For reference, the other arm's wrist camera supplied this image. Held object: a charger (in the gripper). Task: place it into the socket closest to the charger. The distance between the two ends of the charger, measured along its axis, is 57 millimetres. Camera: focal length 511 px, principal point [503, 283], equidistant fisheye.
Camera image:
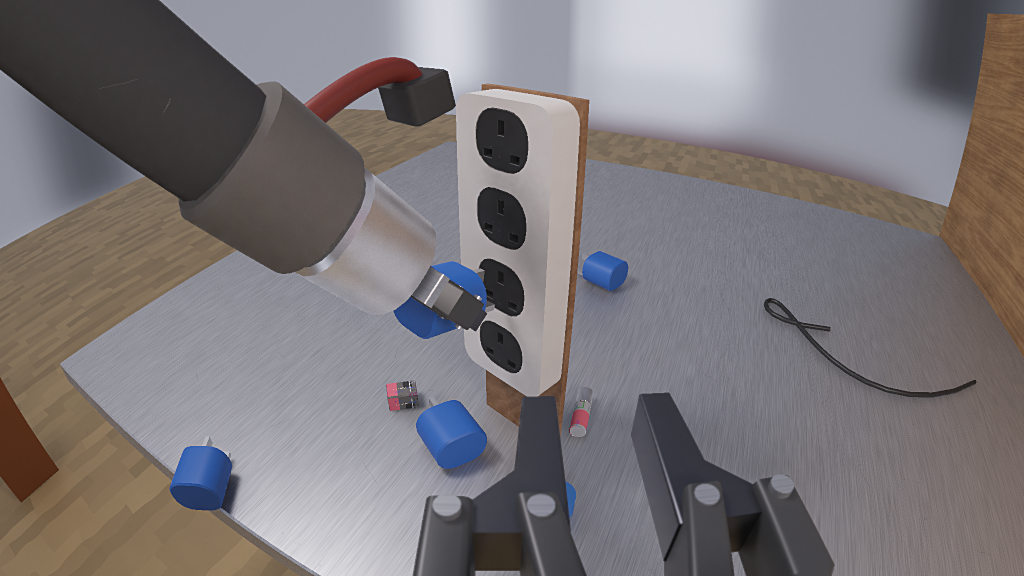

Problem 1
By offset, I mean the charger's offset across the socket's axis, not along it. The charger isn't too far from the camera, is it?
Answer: Yes, it is.

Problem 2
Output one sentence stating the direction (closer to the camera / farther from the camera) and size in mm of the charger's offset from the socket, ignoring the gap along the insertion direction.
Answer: The charger is 4.9 mm farther from the camera.

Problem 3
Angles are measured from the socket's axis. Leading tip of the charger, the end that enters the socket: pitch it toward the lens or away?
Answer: Toward the lens

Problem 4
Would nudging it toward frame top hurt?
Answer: Yes

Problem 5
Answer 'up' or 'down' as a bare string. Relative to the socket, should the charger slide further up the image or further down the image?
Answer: down

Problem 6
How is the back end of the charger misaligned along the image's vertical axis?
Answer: Tilted up

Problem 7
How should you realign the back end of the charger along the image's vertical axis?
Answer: Tilt it down

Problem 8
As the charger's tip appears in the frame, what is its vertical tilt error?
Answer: Tip tilted down
